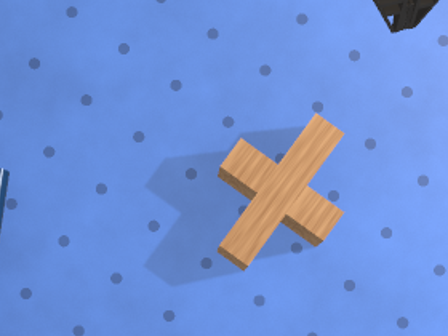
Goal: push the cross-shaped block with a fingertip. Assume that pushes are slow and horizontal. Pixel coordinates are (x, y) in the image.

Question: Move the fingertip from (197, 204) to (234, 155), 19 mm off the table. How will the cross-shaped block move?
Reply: It slides, and turns clockwise by about 25° (seen from above).
